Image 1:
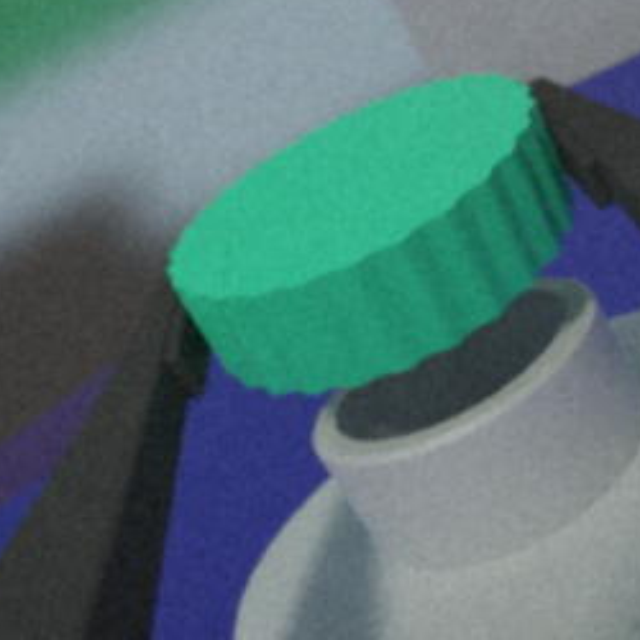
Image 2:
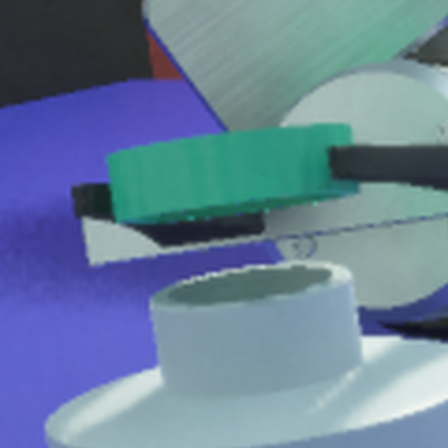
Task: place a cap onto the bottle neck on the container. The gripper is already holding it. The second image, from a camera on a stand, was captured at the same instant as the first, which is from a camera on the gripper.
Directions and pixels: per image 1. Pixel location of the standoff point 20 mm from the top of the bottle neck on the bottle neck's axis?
(365, 215)

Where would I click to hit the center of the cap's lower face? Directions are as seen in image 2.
(239, 208)

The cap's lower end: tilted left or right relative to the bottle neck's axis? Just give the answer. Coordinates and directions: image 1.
left

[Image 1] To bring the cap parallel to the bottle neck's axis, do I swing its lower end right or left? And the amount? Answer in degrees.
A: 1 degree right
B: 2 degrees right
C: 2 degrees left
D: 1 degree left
B

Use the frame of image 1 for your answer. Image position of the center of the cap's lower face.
(391, 263)

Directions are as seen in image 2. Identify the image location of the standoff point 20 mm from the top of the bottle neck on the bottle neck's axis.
(233, 173)

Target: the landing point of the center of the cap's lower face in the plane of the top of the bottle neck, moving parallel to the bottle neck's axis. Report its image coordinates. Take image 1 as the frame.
(448, 362)

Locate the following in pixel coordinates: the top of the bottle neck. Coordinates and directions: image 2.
(250, 284)

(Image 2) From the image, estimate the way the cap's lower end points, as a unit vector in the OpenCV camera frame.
[0.13, 0.99, 0.08]

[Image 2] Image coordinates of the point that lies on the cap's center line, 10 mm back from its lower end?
(231, 151)

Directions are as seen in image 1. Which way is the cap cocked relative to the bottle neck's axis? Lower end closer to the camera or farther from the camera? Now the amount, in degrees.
farther, 12 degrees

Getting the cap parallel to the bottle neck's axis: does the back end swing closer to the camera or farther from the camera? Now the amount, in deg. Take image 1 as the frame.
farther, 12 degrees

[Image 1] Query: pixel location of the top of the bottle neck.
(448, 361)

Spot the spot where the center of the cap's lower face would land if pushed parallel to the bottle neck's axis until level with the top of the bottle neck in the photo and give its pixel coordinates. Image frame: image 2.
(250, 284)

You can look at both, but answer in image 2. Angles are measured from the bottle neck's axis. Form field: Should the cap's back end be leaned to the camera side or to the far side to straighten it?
The back end should be leaned 12° to the camera side.

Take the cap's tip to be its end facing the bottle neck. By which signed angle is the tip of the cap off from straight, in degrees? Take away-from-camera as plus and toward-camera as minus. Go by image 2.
-12°

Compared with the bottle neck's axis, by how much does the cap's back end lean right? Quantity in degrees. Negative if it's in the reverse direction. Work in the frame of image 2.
1
